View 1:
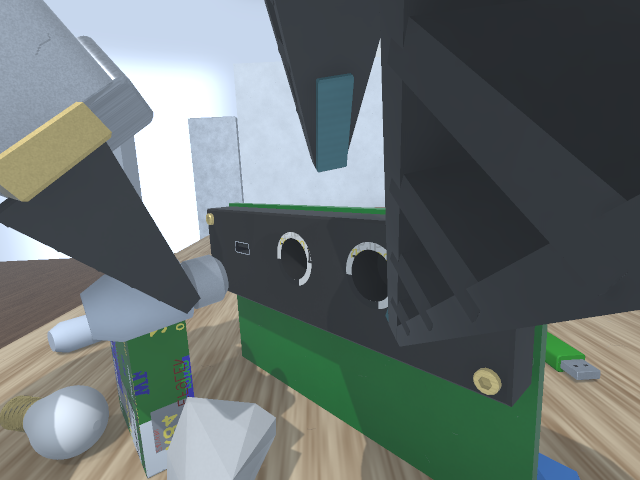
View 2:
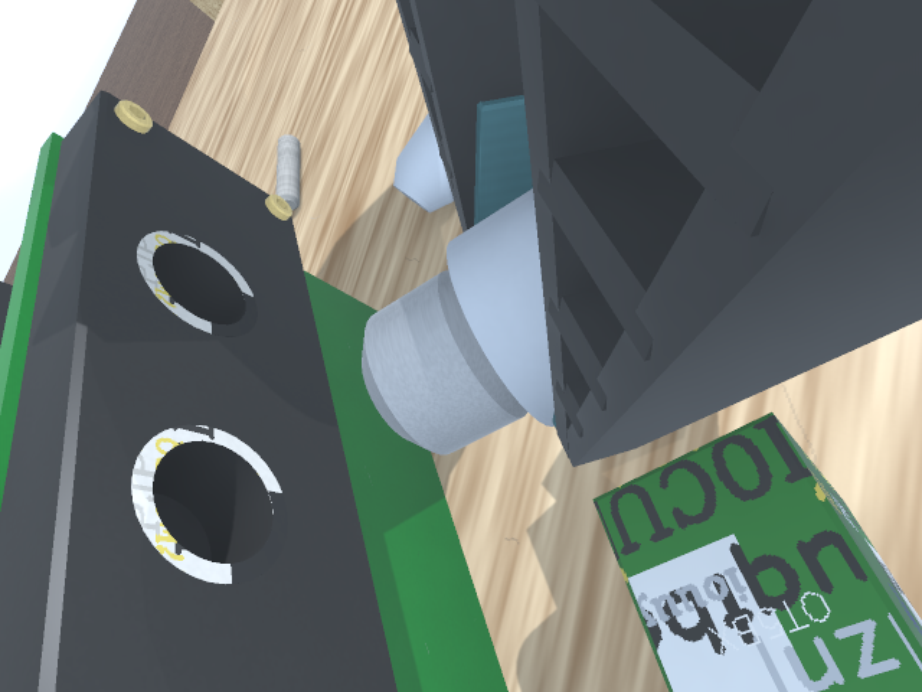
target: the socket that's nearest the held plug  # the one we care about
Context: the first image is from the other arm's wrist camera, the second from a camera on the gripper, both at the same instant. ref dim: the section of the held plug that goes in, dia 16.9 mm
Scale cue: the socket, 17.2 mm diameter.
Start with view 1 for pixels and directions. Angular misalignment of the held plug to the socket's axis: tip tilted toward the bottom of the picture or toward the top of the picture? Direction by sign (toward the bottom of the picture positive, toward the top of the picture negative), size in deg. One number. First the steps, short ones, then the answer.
Tip at (221, 275)
30 mm back along its center line: (130, 303)
If it were straight, that would be at (130, 296)
The difference has a component of 6.3 px toward the bottom of the picture
At about 3.27 px/mm, that's 6.3 / 3.27 = 1.9 mm
Its back end leans asin(1.9 / 30) = 4° that way, so its tip points toward the top of the picture
=> -4

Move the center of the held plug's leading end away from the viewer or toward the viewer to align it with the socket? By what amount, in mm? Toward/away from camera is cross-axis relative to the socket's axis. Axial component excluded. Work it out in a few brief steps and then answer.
View 1: tip at (221, 275), socket at (293, 258)
View 2: tip at (397, 391), socket at (217, 499)
Let g be the gap along the axis, d the offset away from view 1's camera, and s the offset downward in view 1
s ≈ -0.1 mm
In view 1 it looks 26.5 mm out along the axis: 0.8 g + 0.6 d = 26.5
In view 2 it looks 3.1 mm across the axis (down is positive): 0.9 d + 0.44 s = 3.1
Solving: g = 30.5 mm, d = 3.5 mm
=> Toward, 3.5 mm

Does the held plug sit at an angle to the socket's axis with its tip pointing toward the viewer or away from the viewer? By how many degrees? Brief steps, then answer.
If it were straight, the held plug would be seen about 65° from end-on
It's seen about 71° from end-on
Its back end leans 71 - 65 = 6° away from the viewer, so its tip points toward the viewer
=> Toward, 6 degrees
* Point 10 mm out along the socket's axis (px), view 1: (273, 263)
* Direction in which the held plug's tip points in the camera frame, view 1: [0.79, -0.23, 0.57]
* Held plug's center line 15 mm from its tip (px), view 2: (515, 325)
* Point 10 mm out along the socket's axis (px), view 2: (267, 459)
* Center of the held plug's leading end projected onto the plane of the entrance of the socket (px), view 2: (225, 524)
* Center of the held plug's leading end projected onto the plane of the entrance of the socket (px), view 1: (288, 259)

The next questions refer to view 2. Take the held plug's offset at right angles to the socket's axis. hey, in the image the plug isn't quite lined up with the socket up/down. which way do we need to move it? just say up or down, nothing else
up
